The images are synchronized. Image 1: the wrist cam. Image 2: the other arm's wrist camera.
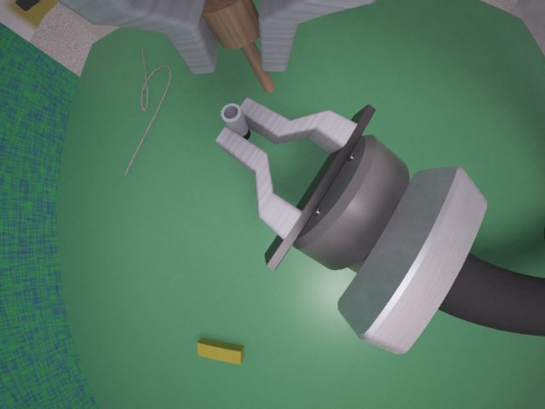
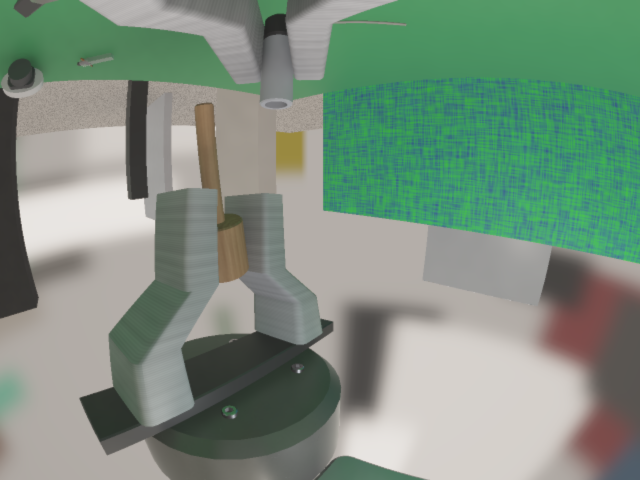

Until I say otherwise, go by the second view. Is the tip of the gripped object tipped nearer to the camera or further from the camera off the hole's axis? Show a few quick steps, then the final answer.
If it were straight, the gripped object would be seen about 71° from end-on
It's seen about 84° from end-on
Its tail end leans 84 - 71 = 13° further from the camera, so its tip points nearer to the camera
Final answer: Nearer

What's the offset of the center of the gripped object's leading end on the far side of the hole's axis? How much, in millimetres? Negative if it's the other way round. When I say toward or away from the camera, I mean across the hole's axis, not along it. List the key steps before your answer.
The second view: tip at [203, 103], hole at [276, 104]
The first view: tip at [269, 88], hole at [230, 112]
Let g be the gap along the axis, d the offset away from the second view's camera, and s the offset to the right in the second view
s ≈ -22.4 mm
In the second view it looks -1.2 mm out along the axis: 0.94 g + 0.32 d + 0.04 s = -1.2
In the first view it looks 2.1 mm out along the axis: 0.47 g + 0.86 d - 0.19 s = 2.1
Solving: g = 0.7 mm, d = -2.9 mm
Final answer: -2.9

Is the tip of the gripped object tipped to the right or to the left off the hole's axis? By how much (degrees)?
5 degrees left
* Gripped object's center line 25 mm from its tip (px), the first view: [252, 55]
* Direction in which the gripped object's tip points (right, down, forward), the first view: [0.27, 0.16, 0.95]
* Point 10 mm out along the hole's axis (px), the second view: [275, 134]
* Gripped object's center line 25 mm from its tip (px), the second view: [210, 183]
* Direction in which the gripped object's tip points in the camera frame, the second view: [-0.02, -0.92, -0.40]
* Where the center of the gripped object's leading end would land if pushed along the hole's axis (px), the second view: [204, 101]
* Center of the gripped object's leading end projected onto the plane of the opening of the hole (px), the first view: [269, 89]

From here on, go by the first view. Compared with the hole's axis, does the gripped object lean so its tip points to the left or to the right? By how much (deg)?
10 degrees right

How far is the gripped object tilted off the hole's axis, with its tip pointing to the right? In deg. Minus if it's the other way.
+10
